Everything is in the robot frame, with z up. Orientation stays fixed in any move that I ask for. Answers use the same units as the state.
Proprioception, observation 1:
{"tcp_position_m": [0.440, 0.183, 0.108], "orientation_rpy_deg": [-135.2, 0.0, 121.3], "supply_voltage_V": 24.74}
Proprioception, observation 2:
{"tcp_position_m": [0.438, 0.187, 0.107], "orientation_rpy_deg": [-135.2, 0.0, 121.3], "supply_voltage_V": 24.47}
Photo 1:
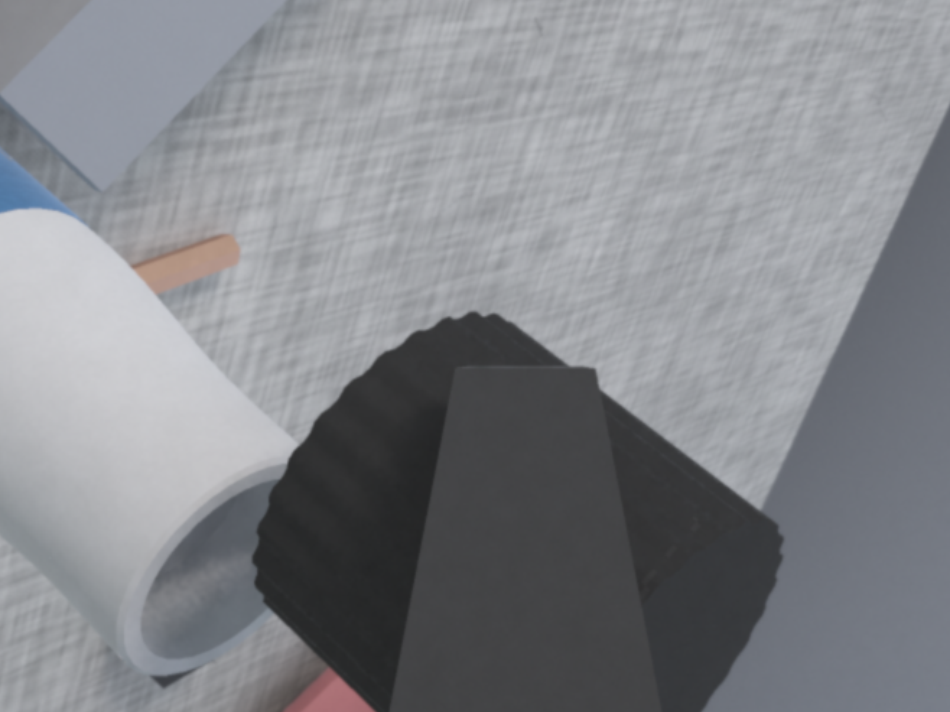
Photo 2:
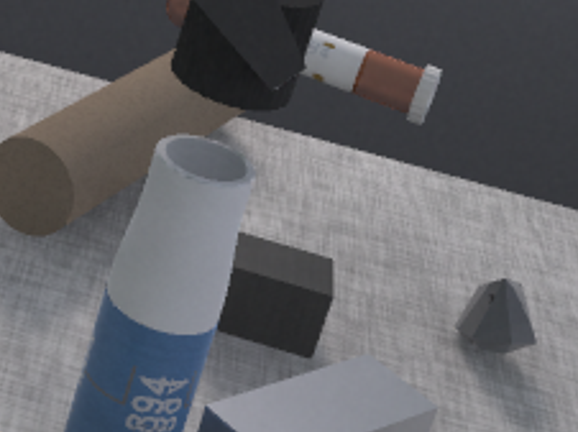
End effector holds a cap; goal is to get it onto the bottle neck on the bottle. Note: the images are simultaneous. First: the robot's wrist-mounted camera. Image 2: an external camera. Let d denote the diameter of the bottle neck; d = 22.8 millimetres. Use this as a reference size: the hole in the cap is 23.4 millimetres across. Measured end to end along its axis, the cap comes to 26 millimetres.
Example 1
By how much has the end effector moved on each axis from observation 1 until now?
[-0.002, 0.004, -0.001]
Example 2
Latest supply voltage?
24.47 V
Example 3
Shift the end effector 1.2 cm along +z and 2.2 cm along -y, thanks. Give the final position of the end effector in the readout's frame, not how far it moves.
[0.438, 0.165, 0.119]
